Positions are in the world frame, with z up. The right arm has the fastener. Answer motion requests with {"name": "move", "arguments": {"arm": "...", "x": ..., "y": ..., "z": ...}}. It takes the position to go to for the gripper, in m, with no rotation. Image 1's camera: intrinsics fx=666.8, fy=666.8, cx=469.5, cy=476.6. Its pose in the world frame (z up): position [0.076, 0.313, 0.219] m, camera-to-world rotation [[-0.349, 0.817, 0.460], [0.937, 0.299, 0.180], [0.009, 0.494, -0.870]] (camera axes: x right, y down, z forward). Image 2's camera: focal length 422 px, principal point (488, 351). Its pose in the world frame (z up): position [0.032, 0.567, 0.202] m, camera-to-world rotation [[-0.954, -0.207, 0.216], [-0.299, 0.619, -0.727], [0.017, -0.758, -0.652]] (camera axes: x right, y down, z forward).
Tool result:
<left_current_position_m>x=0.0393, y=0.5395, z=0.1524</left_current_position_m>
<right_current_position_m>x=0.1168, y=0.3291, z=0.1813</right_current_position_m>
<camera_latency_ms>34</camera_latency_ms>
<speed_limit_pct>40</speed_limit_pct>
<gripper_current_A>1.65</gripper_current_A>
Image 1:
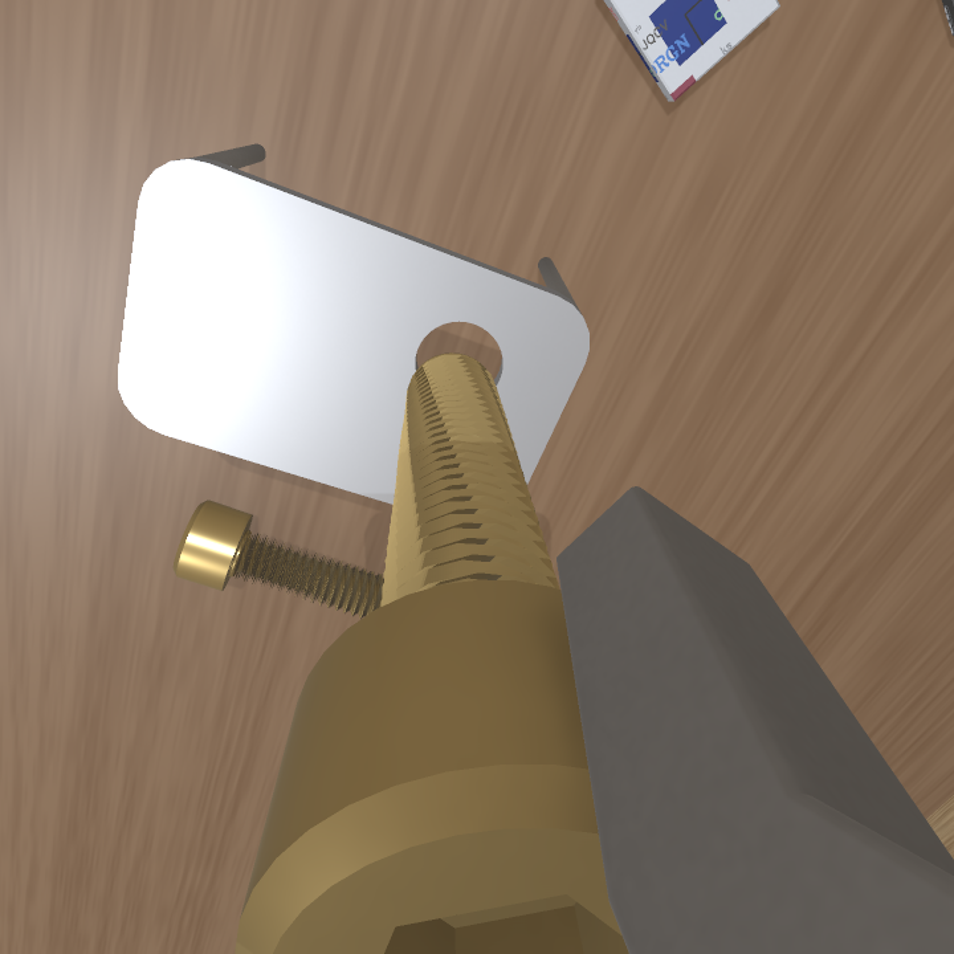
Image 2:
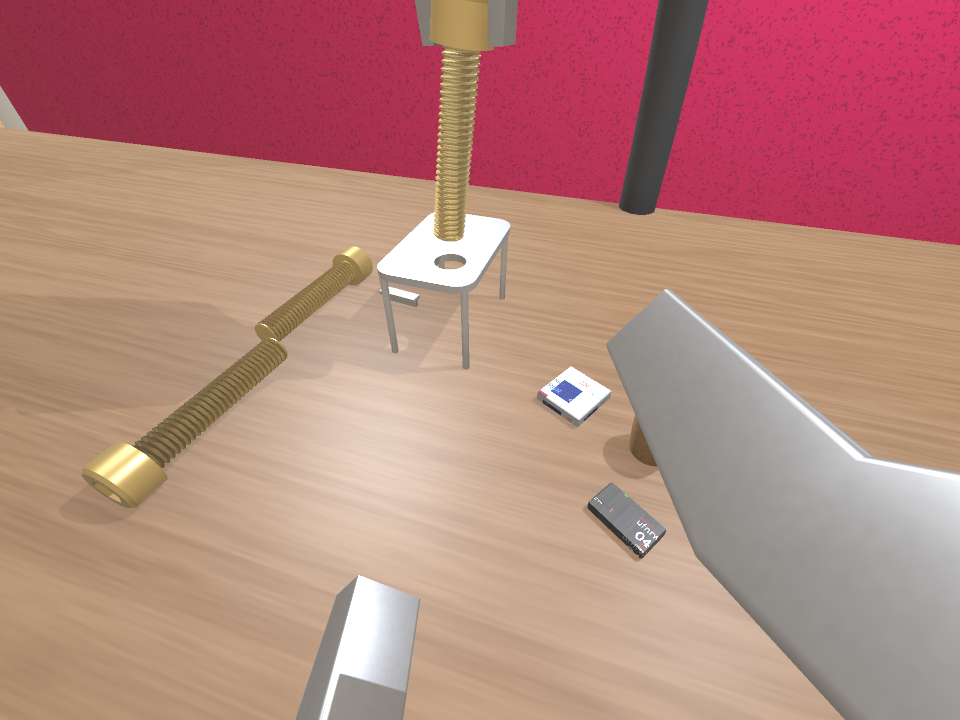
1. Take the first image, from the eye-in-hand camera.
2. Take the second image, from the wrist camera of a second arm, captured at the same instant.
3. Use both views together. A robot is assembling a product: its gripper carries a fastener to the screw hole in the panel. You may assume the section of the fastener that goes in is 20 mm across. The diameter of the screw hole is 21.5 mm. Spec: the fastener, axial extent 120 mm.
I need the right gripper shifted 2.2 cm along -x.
{"name": "move", "arguments": {"arm": "right", "x": 0.0948, "y": 0.3291, "z": 0.1813}}
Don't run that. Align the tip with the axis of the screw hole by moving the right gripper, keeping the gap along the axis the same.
{"name": "move", "arguments": {"arm": "right", "x": 0.1160, "y": 0.3304, "z": 0.1813}}
